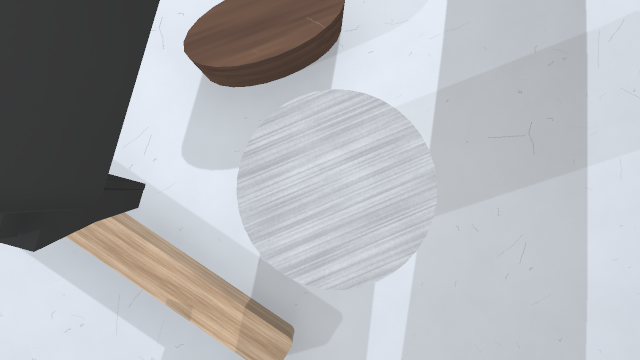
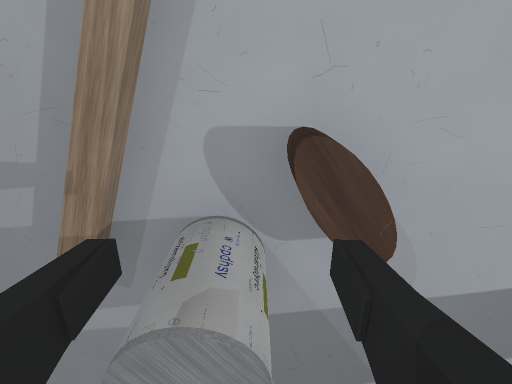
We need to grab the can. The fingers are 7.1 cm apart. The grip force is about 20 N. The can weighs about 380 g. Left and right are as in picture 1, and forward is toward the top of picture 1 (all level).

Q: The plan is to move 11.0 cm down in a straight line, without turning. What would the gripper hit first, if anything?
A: The oval wooden block
